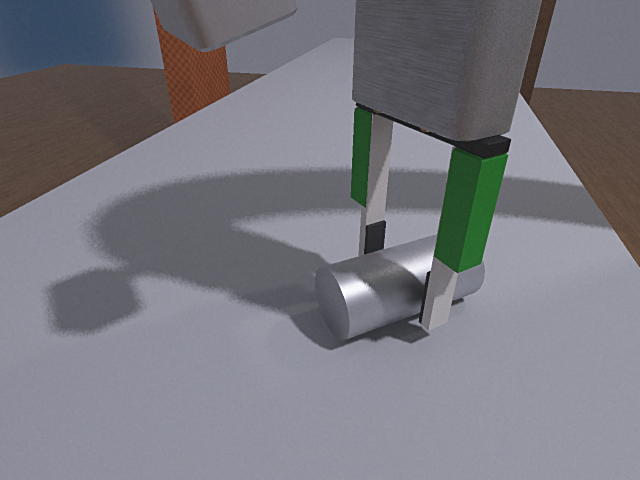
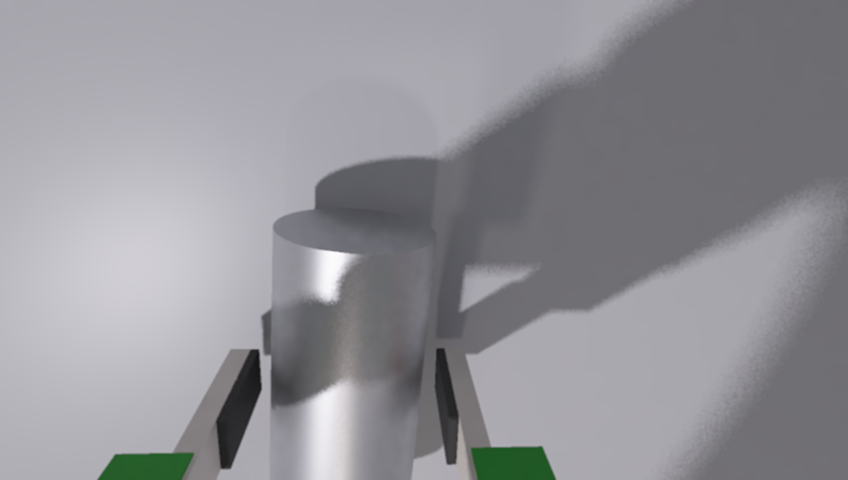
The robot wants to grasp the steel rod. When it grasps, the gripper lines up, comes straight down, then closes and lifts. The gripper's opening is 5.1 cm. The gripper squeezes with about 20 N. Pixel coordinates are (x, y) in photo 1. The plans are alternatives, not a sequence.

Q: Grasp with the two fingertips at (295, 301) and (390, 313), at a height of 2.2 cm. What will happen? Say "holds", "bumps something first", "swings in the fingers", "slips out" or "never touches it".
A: bumps something first

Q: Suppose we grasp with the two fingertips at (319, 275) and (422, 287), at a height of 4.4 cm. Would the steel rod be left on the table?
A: Yes

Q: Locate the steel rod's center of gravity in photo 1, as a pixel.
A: (399, 281)

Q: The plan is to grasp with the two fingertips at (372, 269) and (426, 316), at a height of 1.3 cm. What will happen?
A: It's held firmly, and lifts cleanly.

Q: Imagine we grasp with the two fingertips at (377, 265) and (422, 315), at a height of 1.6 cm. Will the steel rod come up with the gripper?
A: Yes.

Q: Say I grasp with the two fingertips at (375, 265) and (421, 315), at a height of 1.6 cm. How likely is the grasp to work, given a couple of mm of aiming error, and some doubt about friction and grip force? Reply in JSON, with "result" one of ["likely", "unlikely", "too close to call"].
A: {"result": "likely"}

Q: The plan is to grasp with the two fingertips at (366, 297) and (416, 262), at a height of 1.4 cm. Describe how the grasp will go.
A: A finger hits the steel rod on the way in.

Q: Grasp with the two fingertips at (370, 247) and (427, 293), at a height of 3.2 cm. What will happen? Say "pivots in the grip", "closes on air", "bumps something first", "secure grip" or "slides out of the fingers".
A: slides out of the fingers

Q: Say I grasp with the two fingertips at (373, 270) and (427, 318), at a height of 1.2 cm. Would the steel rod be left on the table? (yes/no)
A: no
